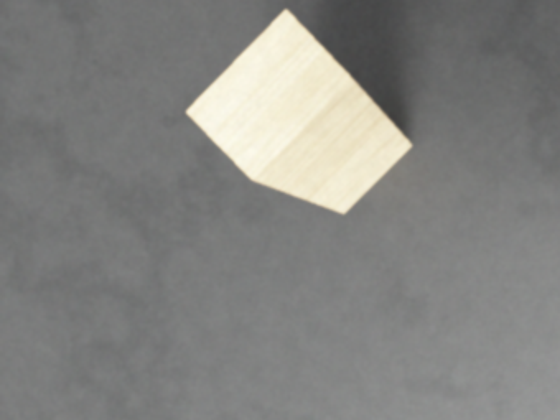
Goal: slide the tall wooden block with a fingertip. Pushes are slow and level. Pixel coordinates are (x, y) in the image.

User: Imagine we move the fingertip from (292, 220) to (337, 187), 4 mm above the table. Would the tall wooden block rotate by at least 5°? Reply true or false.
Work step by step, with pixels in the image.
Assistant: In the image, it goes mostly right.
The center of mass is at (320, 131). Projected to the push's height, it's at (352, 154).
The push's line passes below the center of mass.
Pushing right, below the center of mass, turns it counterclockwise.
Answer: true
